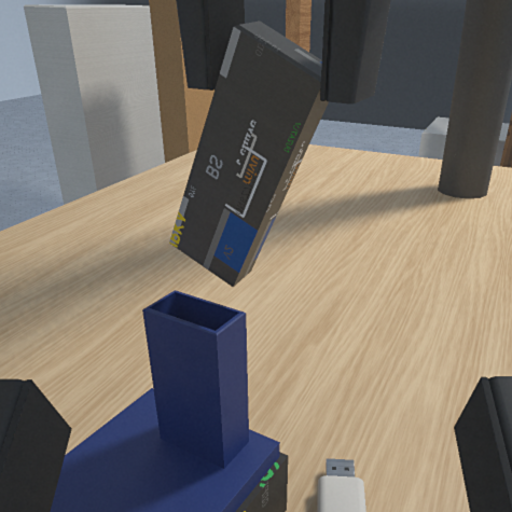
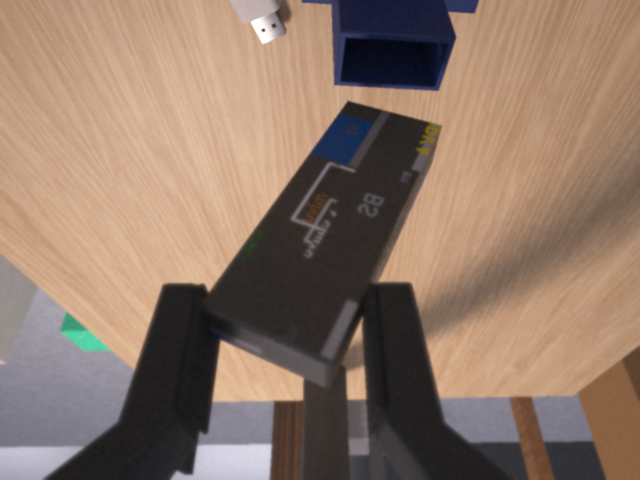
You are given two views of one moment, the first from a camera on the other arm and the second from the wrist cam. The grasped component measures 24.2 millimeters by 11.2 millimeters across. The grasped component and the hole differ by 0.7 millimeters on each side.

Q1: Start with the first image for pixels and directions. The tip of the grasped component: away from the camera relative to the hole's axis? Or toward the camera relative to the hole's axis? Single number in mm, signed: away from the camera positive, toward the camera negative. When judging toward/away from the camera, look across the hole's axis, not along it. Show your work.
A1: The first image: tip at [210, 259], hole at [194, 310]
The second image: tip at [391, 129], hole at [392, 63]
Let g be the gap along the axis, d the offset away from the first image's camera, and s the offset to the right in the first image
s ≈ 6.1 mm
In the first image it looks 15.6 mm out along the axis: 0.87 g + 0.49 d - 0.01 s = 15.6
In the second image it looks 15.5 mm out along the axis: 0.56 g + 0.78 d + 0.28 s = 15.5
Solving: g = 13.5 mm, d = 8.0 mm
=> 8.0

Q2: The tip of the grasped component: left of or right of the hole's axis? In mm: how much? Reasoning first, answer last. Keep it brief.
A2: Tip at [210, 259], hole at [194, 310]
Gap along the axis ≈ 13.3 mm
Pushed straight in, it lands at [212, 296]
Its miss has a component of 19.3 px right
Scale that way ≈ 3.19 px/mm
Offset = 19.3 / 3.19 = 6.1 mm
=> right, 6.1 mm

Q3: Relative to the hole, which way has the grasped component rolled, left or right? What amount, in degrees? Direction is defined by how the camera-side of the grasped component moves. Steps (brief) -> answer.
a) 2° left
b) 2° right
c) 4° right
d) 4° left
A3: Across its tip, its midline runs from [181, 239] to [239, 279]
Matched to the hole, that would run from [182, 237] to [238, 280]
So it's rolled about 4° right
=> c

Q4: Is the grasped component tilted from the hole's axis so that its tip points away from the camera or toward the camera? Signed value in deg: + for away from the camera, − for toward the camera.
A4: 18
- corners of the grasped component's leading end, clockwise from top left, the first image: [171, 245], [190, 233], [247, 272], [231, 286]
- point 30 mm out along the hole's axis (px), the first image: [186, 217]
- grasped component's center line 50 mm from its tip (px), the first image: [265, 113]
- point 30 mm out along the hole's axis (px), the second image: [406, 144]
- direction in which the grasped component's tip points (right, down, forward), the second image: [0.42, -0.70, 0.57]
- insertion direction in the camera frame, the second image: [0.00, -0.81, 0.59]
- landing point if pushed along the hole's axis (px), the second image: [386, 97]

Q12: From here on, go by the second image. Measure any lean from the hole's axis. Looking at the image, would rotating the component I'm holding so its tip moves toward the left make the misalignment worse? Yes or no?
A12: No
